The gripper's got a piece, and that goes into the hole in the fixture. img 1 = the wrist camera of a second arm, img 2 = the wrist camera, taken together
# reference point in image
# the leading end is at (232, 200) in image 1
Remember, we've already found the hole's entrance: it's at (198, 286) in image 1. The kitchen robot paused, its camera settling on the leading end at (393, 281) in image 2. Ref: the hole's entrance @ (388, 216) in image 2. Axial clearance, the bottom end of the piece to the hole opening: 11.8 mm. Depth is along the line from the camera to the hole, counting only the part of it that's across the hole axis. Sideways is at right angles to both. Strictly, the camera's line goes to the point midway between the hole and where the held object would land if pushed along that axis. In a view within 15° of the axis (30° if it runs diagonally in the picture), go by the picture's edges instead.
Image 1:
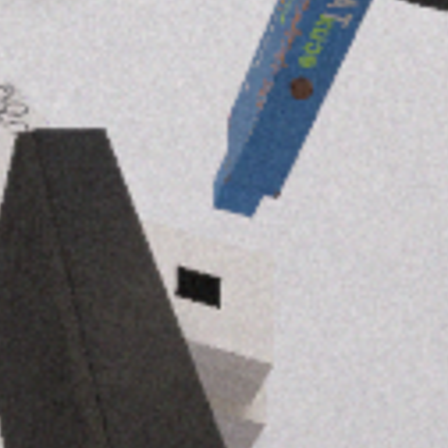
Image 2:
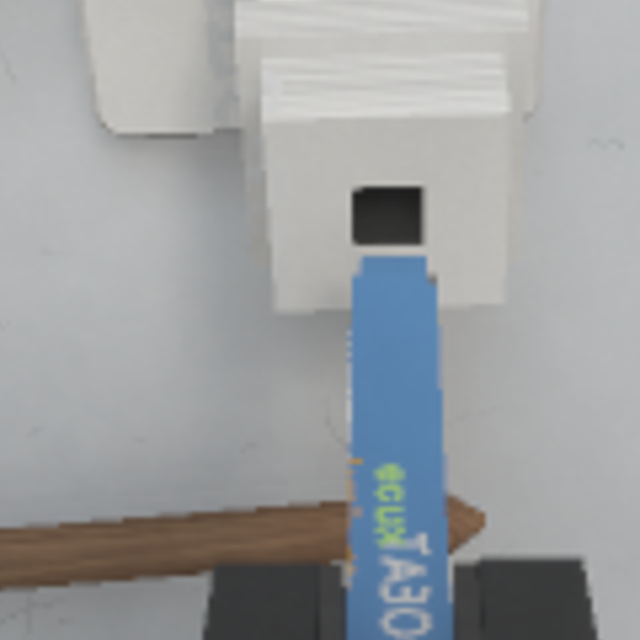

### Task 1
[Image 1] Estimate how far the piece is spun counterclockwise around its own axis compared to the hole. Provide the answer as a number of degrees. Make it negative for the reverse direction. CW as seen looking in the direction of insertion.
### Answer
0

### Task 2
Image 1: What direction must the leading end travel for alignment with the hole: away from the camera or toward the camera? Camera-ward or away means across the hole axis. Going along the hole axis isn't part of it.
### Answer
Toward

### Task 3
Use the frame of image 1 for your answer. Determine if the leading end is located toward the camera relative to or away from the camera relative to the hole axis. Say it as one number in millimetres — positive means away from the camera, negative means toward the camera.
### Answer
3.2

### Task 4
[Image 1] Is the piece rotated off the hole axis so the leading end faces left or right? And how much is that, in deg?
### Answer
Right, 2°

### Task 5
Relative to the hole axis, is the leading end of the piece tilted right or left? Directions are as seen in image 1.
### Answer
Right
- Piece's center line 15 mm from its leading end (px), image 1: (275, 104)
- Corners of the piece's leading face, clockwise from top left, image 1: (212, 182), (252, 192), (252, 219), (211, 208)
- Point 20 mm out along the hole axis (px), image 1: (257, 168)
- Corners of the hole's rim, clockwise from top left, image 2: (352, 189), (423, 187), (423, 243), (354, 245)
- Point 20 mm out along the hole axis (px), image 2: (399, 392)
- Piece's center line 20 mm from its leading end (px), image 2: (397, 478)
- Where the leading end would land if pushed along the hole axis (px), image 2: (387, 181)
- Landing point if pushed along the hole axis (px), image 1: (198, 268)
